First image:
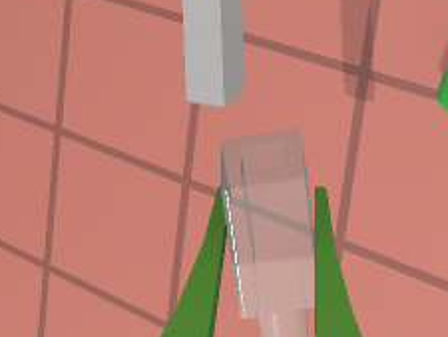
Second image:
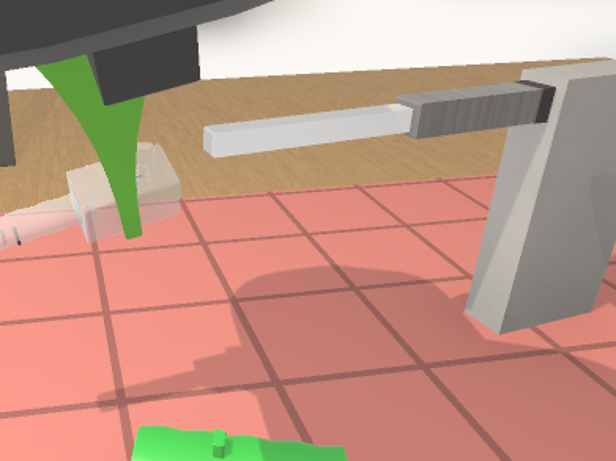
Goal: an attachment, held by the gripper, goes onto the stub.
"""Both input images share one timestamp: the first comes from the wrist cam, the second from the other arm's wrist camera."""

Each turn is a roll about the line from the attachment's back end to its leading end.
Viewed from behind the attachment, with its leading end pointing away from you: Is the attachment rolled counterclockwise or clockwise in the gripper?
Clockwise
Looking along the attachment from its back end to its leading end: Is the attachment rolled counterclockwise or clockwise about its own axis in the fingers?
Clockwise
